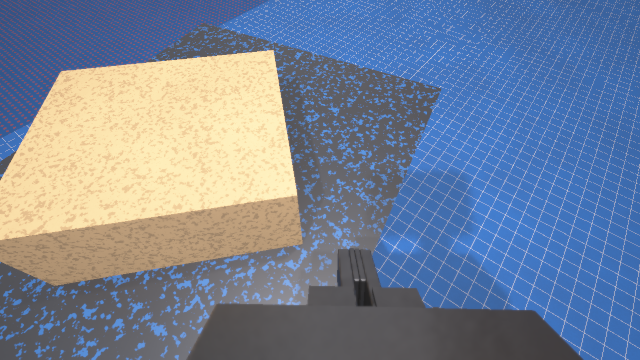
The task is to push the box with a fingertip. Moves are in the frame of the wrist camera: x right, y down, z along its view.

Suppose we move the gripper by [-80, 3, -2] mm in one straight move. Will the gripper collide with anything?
No.
